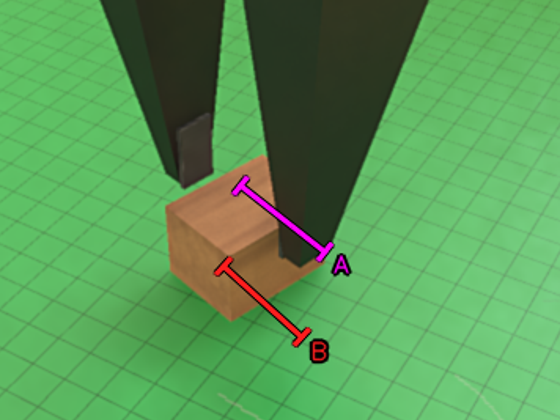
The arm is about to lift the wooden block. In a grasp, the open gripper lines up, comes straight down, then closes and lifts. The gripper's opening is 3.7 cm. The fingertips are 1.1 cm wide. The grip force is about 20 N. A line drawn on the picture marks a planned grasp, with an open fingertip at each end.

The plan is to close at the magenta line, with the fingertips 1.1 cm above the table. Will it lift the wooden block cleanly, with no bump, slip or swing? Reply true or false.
true
